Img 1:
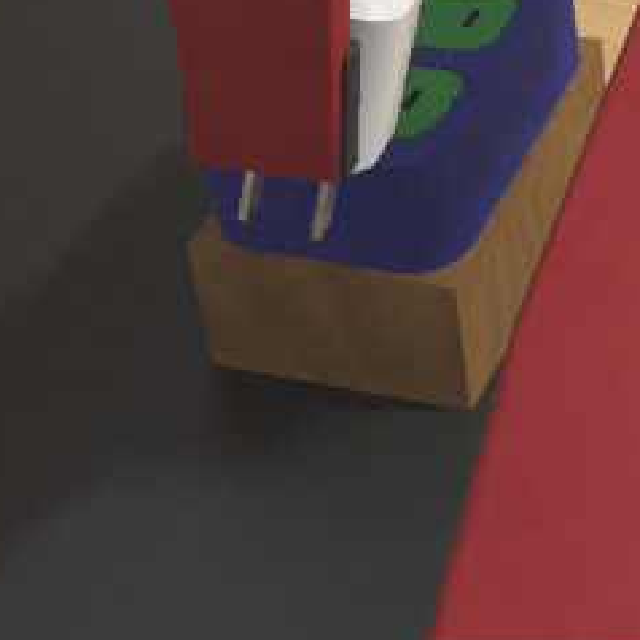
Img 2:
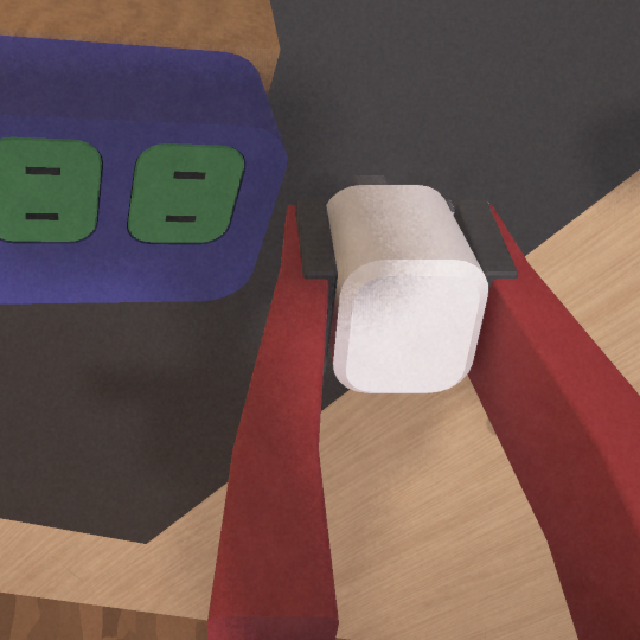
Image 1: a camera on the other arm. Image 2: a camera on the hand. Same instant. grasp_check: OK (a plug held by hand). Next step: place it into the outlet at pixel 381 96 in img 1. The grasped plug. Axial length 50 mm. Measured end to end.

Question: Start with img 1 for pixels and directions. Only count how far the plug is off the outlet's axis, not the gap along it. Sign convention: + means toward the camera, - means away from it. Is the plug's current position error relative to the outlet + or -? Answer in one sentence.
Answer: The error is +.
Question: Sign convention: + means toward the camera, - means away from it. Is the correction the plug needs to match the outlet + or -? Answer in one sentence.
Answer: The correction is -.
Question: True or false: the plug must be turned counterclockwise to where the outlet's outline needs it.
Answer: False
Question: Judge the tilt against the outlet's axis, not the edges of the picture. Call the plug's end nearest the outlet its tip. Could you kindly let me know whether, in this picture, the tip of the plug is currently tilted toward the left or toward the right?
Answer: The tip is tilted toward the left.
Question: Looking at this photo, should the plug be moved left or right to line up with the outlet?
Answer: It should be moved right.
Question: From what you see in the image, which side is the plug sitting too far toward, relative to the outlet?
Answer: The left
